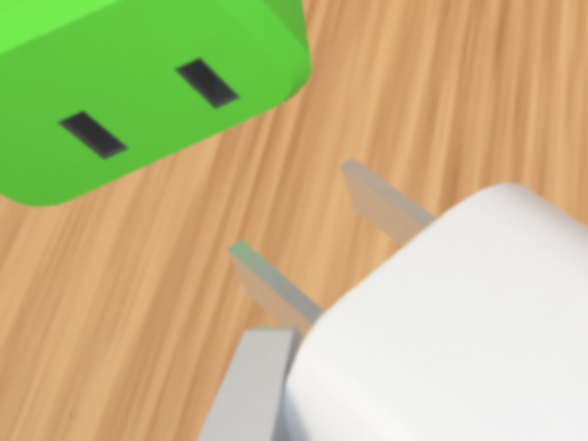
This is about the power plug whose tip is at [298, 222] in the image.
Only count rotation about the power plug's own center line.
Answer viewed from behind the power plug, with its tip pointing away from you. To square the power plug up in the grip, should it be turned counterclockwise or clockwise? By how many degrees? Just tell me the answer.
clockwise, 9°
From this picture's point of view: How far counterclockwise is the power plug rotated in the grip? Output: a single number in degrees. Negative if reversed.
9
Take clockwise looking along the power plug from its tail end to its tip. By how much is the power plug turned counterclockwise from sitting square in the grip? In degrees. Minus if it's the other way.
9
